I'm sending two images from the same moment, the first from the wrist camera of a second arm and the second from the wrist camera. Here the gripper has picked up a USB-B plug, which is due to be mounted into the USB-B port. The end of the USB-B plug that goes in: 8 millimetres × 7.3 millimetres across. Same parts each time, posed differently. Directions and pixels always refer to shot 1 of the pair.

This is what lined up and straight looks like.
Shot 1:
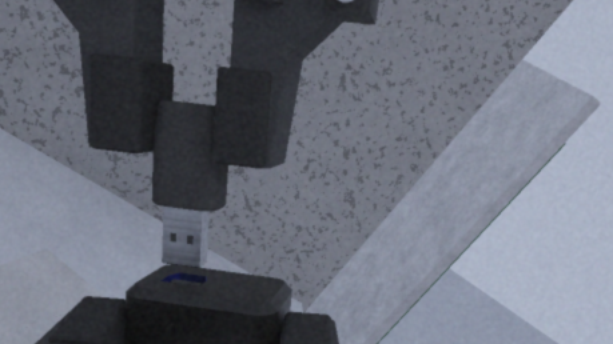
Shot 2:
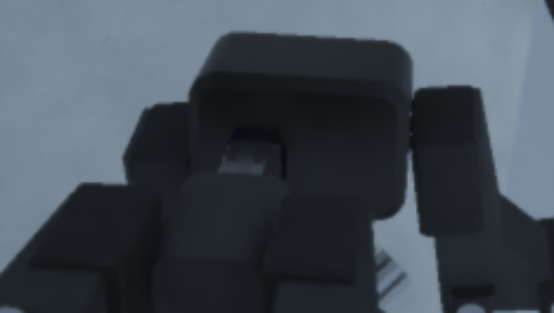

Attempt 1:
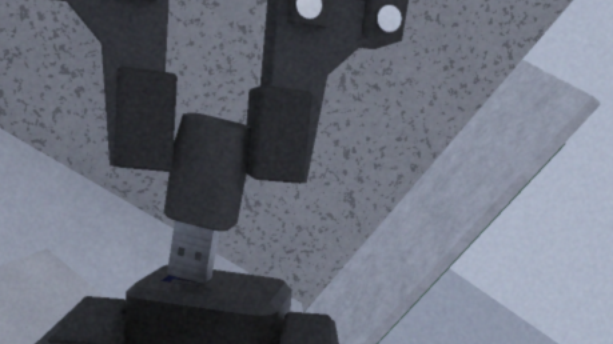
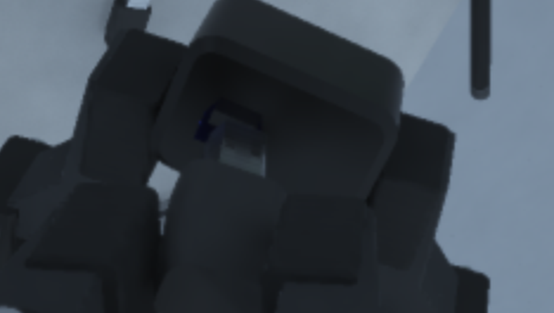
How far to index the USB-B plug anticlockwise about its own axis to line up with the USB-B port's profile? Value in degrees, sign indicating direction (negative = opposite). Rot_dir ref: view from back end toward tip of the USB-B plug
0

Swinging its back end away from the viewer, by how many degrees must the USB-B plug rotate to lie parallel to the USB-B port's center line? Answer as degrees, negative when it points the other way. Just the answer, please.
5

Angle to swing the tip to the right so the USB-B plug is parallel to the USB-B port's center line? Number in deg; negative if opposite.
6

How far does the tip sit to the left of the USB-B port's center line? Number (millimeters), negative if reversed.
-1

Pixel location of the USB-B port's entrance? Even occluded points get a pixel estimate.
(186, 279)
